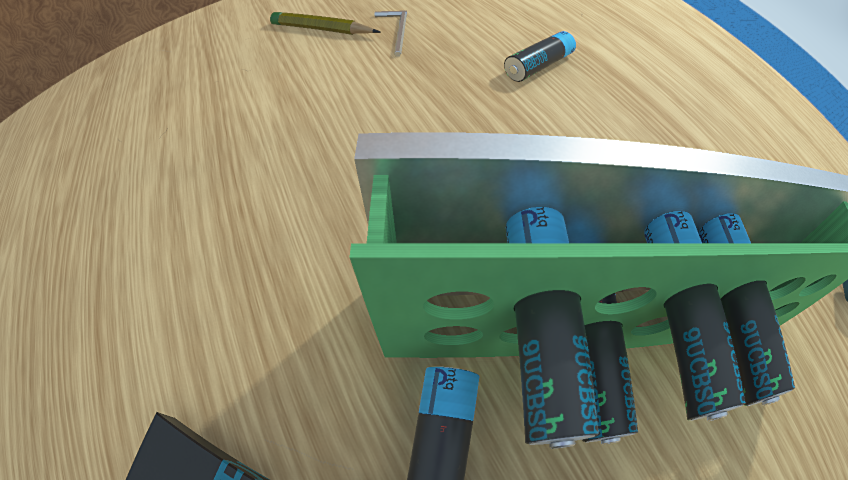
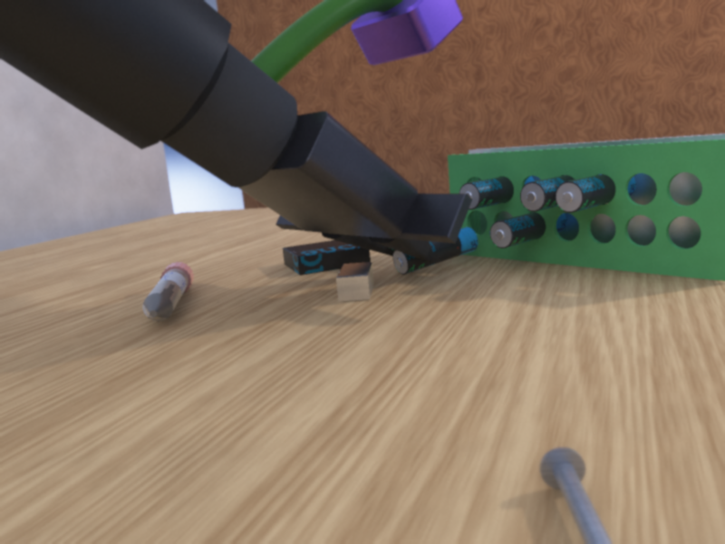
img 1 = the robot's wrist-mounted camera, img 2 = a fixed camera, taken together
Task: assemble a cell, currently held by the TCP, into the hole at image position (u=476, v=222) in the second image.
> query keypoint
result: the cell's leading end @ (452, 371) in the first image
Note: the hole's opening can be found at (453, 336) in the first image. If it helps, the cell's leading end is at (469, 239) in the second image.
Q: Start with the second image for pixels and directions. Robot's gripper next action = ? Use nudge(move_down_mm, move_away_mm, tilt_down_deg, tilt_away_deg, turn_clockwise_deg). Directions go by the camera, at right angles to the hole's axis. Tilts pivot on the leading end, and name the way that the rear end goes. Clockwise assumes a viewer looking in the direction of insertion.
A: nudge(-8.1, -1.9, -3, -10, 0)
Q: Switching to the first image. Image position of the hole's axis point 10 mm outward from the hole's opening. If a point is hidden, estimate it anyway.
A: (454, 374)
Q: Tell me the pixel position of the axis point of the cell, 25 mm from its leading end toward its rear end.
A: (438, 464)
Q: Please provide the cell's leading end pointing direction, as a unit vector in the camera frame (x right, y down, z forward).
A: [0.16, -0.88, 0.45]
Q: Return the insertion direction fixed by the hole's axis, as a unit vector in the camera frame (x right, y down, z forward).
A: [0.00, -0.85, 0.53]
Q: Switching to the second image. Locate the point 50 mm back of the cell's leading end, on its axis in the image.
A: (400, 262)
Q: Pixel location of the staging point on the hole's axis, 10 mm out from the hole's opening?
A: (465, 225)
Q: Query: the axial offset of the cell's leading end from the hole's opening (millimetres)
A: 7.2 mm
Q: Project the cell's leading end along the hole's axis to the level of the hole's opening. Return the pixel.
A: (477, 237)
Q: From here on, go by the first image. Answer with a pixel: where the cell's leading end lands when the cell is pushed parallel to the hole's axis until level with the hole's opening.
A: (452, 346)
